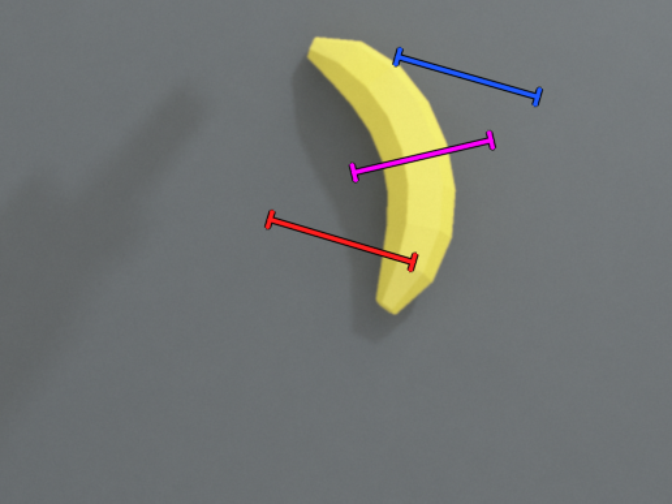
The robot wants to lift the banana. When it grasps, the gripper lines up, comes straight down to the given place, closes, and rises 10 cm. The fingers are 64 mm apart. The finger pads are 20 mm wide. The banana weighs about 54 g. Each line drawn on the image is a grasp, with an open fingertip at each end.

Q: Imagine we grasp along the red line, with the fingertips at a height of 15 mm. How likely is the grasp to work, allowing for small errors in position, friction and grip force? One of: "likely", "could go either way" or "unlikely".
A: unlikely
